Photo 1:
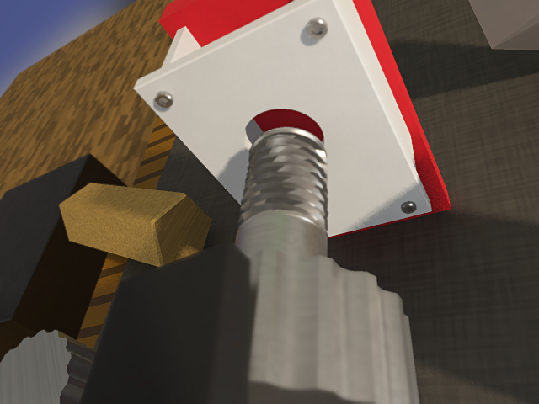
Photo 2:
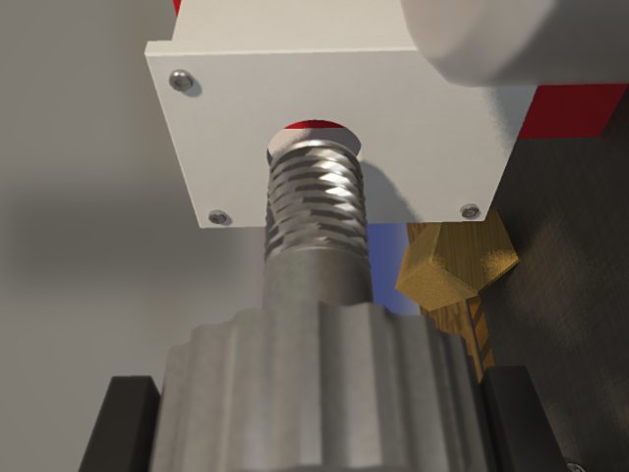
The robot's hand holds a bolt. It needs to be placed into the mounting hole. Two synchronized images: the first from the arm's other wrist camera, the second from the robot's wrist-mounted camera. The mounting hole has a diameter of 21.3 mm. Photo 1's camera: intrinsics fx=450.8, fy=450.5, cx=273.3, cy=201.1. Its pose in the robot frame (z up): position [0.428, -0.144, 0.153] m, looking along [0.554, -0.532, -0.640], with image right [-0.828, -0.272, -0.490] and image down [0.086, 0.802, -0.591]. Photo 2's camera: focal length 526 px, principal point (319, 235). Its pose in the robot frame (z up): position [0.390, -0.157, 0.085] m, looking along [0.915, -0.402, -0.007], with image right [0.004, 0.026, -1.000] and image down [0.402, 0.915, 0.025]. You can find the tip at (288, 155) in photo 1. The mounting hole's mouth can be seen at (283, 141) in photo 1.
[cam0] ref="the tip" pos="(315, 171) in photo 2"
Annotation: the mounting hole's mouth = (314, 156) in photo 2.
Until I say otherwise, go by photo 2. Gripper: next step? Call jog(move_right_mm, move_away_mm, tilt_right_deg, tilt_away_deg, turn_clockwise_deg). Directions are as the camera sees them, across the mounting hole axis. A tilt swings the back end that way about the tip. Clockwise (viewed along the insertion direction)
jog(0.0, 1.9, 0, 1, 0)
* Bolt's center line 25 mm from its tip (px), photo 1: (282, 235)
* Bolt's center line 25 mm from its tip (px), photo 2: (317, 270)
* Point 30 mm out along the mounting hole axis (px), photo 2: (318, 271)
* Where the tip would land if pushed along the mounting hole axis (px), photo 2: (314, 150)
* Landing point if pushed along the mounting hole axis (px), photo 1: (290, 138)
